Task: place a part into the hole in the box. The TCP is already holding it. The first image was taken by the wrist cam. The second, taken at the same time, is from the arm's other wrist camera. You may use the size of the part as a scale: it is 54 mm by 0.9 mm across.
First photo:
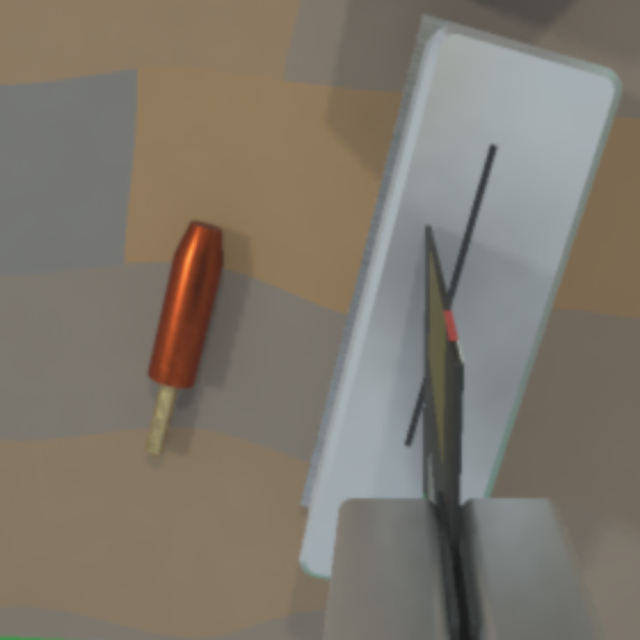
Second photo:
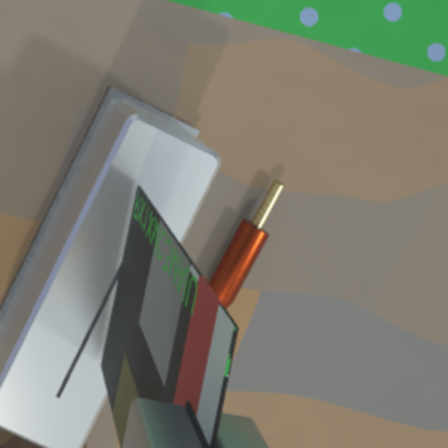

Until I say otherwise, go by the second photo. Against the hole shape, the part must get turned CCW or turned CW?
CW
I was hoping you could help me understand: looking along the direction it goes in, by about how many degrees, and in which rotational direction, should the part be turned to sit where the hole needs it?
15° clockwise
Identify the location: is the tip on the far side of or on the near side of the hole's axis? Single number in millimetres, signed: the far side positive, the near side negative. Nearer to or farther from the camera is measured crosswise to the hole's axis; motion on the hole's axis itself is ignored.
-9.6
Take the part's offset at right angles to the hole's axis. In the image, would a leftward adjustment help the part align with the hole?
Yes
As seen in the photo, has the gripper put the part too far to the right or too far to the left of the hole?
It has put it too far to the right.
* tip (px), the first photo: (426, 380)
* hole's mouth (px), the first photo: (448, 304)
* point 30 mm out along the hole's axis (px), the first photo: (458, 348)
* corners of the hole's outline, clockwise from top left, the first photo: (488, 149), (496, 152), (412, 442), (405, 440)
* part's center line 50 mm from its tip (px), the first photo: (437, 488)
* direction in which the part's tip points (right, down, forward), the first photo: [0.00, -0.38, 0.92]
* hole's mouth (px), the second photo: (98, 314)
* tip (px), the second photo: (120, 275)
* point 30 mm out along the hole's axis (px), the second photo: (113, 370)
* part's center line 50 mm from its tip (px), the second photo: (157, 368)
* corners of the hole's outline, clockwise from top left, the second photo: (135, 233), (139, 235), (60, 395), (56, 393)
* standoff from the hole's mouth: 1.8 mm
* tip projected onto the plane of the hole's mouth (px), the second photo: (119, 272)
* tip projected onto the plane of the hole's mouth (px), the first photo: (425, 377)
